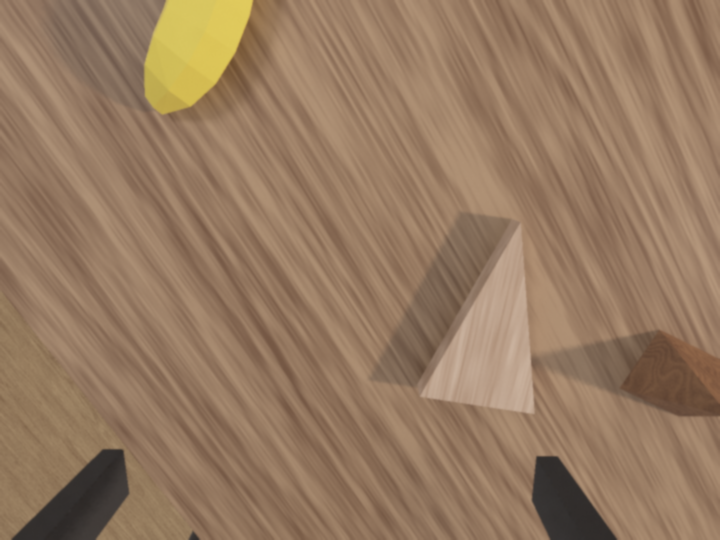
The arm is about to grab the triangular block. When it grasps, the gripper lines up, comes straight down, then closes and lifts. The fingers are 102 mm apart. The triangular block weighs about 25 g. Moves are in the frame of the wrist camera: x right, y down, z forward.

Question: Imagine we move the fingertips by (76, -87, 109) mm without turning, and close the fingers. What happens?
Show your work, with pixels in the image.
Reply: Open fingertips: (394, 197) and (602, 198)
Their height above the table: 6 mm
Way in: clear.
Between the pads: nothing. They close 4 mm to the side of it.
Answer: The fingers miss it, and close on air.

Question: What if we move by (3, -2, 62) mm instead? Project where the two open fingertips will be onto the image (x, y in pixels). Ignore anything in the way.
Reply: (217, 396) and (480, 399)

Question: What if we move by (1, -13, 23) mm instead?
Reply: (169, 396) and (506, 401)

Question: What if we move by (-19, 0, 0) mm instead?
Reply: (50, 472) and (455, 479)

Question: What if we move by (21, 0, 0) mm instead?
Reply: (211, 472) and (620, 479)

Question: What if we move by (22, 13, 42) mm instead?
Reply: (253, 455) and (550, 460)

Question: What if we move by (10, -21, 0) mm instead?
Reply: (165, 390) and (573, 395)

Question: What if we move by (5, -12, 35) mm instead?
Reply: (196, 388) and (507, 392)
